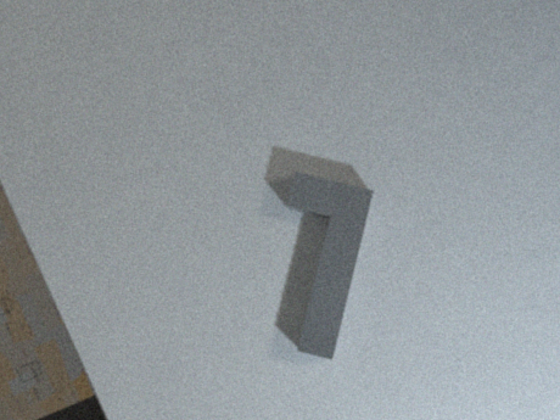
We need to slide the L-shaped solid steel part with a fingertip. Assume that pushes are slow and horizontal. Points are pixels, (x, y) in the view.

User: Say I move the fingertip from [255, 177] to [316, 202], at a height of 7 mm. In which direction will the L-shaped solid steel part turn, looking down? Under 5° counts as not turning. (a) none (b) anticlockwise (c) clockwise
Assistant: c

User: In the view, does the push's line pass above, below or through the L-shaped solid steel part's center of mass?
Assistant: Above it

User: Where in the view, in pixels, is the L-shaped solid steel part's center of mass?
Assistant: [331, 254]
